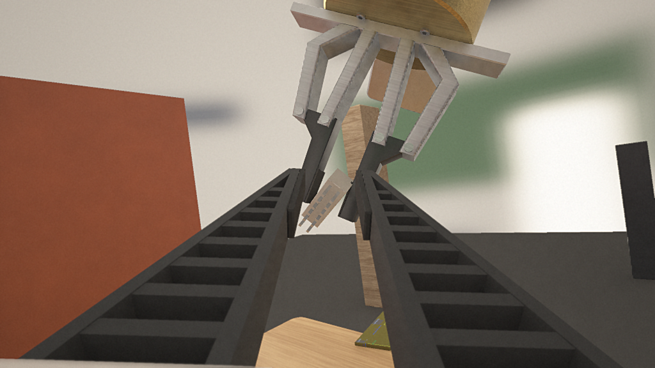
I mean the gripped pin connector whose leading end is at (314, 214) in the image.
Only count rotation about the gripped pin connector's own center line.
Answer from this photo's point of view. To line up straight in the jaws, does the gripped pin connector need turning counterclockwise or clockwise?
Counterclockwise
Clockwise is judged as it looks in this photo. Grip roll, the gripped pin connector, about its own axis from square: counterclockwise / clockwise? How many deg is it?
21 degrees clockwise
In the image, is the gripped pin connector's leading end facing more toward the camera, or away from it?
Toward
